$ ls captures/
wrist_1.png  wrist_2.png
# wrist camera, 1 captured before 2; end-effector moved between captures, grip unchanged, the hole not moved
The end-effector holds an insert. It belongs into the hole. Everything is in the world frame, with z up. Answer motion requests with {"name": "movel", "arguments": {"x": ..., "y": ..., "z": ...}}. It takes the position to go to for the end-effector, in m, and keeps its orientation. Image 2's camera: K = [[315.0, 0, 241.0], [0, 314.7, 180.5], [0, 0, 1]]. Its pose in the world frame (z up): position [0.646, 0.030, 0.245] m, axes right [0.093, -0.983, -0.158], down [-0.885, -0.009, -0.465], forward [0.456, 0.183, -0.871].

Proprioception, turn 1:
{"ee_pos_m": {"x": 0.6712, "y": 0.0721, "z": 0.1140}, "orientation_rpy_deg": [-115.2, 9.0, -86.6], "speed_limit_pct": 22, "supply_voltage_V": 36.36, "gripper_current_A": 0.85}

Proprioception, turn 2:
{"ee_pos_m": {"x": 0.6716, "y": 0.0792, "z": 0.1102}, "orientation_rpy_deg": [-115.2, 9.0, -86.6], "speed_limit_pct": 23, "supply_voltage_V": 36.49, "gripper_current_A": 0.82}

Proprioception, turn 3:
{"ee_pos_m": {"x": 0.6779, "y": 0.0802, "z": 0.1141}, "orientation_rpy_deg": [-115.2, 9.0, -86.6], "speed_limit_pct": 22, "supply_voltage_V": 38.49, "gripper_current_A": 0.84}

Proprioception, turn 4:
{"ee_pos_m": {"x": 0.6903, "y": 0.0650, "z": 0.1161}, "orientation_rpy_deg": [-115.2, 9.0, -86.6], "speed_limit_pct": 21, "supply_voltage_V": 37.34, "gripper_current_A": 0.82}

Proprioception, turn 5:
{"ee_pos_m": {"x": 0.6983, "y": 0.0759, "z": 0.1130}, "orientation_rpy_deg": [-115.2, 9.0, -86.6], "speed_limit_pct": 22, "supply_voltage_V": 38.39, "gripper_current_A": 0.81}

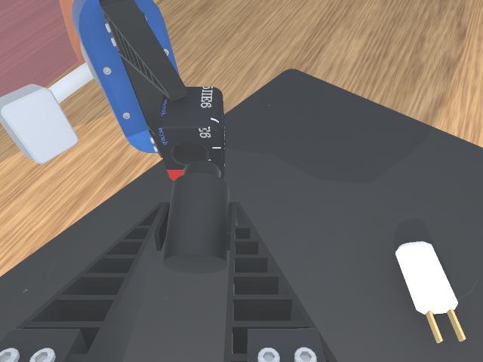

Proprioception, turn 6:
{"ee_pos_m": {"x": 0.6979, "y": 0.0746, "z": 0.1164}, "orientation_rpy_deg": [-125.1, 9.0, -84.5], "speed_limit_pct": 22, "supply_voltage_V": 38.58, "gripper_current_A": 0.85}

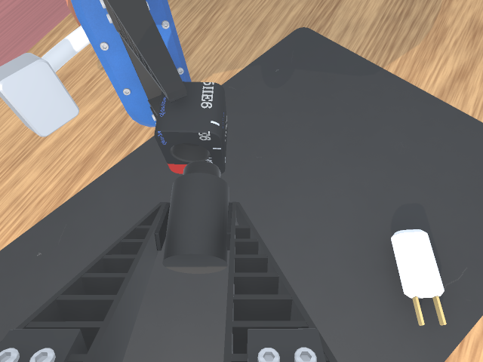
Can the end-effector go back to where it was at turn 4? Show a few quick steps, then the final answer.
Now at {"x": 0.6979, "y": 0.0746, "z": 0.1164}
Move by {"x": -0.0076, "y": -0.0096, "z": -0.0003}
x: 0.6979 - 0.0076 = 0.6903
y: 0.0746 - 0.0096 = 0.0650
z: 0.1164 - 0.0003 = 0.1161
So: {"name": "movel", "arguments": {"x": 0.6903, "y": 0.0650, "z": 0.1161}}
